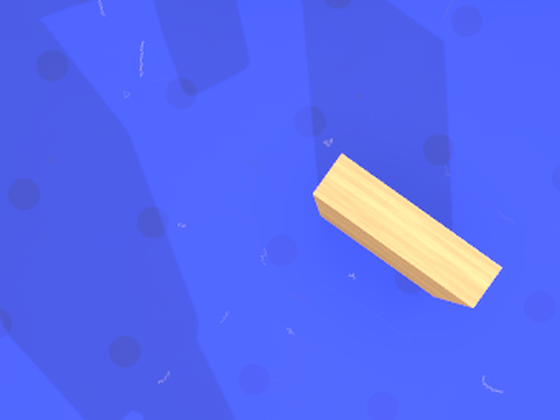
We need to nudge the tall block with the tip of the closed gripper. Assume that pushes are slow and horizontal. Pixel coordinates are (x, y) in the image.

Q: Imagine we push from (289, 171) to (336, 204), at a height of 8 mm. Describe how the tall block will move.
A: It slides along with almost no turn.
